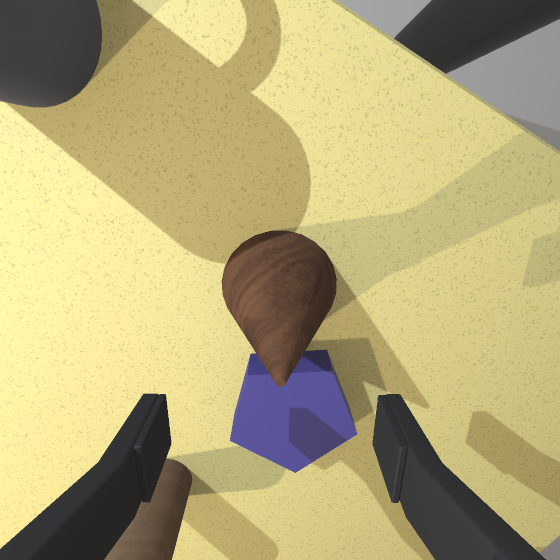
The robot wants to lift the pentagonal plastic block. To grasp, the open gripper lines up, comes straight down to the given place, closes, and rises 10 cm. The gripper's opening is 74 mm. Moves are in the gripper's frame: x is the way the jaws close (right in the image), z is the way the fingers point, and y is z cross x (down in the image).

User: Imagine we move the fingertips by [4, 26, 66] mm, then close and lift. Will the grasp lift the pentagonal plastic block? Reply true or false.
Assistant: true

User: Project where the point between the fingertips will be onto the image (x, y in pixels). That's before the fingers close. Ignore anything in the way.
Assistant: [281, 374]

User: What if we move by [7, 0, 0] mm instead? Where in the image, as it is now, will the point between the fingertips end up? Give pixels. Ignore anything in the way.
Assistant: [291, 419]

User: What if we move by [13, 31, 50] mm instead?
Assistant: [298, 400]
